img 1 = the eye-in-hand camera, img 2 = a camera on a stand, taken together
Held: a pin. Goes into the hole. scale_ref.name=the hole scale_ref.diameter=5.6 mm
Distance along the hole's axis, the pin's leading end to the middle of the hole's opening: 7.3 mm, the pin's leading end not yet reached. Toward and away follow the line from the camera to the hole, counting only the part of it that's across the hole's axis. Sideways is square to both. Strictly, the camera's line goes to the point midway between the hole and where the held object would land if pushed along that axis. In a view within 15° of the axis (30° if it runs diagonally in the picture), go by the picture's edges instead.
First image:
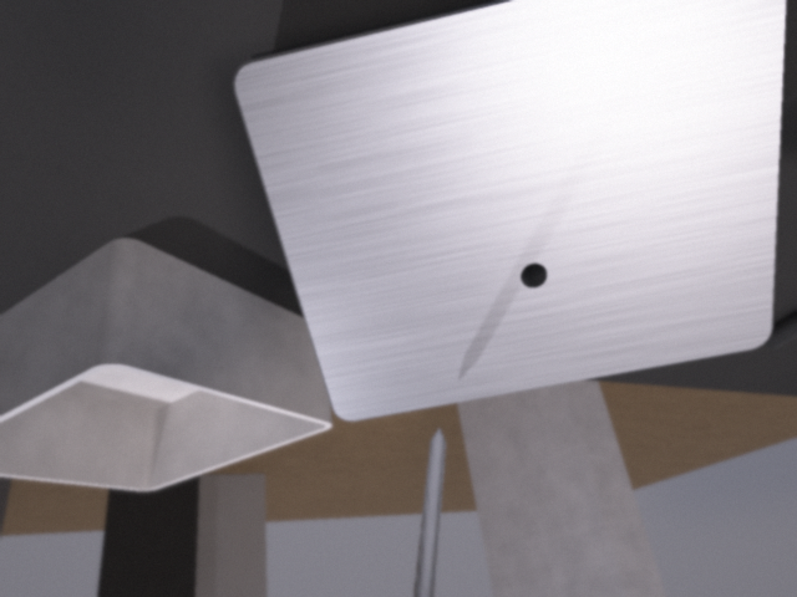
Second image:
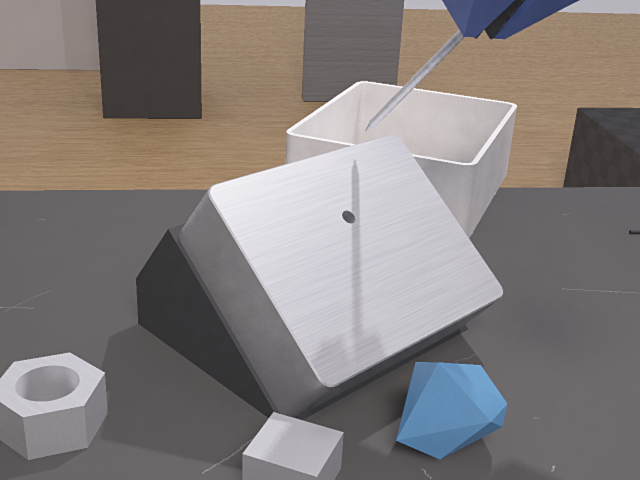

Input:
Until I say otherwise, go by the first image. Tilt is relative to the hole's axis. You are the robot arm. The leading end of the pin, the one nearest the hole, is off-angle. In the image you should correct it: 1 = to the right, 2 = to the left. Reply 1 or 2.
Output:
2
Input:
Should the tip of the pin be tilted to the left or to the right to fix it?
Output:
The tip should be tilted to the left.
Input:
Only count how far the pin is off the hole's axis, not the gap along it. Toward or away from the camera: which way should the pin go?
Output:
Toward the camera
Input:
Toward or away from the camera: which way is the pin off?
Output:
Away from the camera
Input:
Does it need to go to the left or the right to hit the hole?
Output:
right
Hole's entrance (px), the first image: x=534, y=275
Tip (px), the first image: x=439, y=429
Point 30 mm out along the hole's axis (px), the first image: x=573, y=342
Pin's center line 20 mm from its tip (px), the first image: x=433, y=493
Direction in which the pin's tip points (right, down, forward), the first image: [0.12, -0.40, 0.91]
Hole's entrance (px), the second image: x=348, y=217
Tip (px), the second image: x=365, y=130
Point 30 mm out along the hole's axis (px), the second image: x=391, y=171
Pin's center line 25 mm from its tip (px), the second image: x=405, y=90
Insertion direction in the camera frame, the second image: [-0.46, 0.50, 0.73]
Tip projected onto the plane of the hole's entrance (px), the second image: x=356, y=141
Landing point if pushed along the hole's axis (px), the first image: x=437, y=410
